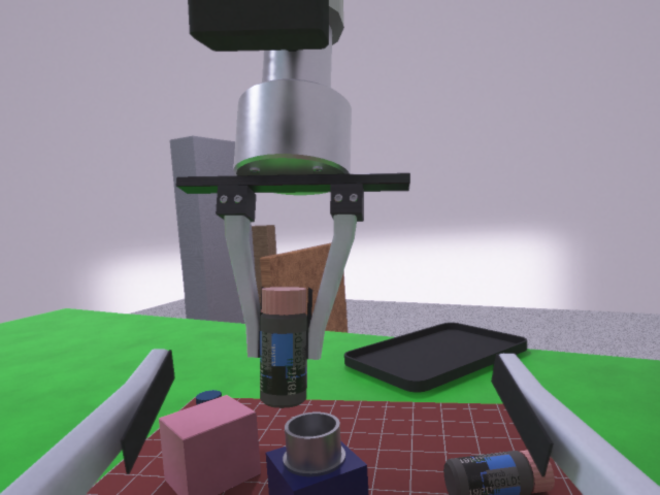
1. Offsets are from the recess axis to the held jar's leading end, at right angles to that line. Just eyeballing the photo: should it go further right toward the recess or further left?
It should go further right.
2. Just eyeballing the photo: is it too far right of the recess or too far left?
It's too far left.
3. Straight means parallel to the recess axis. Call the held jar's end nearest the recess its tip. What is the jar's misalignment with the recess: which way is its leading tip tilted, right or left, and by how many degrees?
Left, 4.4 degrees
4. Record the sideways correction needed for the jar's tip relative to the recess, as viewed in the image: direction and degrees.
Right, 4.4°
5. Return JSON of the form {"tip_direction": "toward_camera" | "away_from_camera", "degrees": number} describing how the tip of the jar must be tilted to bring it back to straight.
{"tip_direction": "away_from_camera", "degrees": 5.1}
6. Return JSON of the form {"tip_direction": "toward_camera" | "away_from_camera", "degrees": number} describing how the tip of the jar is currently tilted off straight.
{"tip_direction": "toward_camera", "degrees": 5.1}
